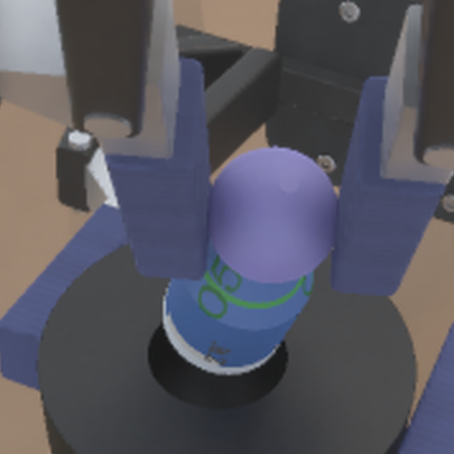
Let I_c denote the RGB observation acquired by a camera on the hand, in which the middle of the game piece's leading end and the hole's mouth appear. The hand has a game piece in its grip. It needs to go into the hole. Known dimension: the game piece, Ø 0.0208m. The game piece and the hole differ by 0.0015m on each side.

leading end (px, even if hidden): [223, 317]
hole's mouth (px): [218, 353]
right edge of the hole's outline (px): [287, 356]
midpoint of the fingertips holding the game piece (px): [270, 241]
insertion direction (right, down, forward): [-0.09, 0.61, 0.79]
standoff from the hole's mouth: 4.0 mm
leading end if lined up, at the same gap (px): [218, 338]
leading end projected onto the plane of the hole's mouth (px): [223, 333]
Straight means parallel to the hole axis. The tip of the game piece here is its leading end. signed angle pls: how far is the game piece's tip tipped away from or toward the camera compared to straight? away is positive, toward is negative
+19°
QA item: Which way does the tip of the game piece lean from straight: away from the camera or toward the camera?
The tip leans 19° away from the camera.
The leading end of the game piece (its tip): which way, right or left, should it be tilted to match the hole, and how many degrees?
Right, 10°
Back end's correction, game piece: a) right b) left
b
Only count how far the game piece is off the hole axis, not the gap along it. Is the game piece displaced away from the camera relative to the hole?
Yes
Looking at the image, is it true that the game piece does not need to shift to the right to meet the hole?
Yes
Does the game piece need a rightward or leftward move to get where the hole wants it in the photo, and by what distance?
Leftward, 0.7 mm
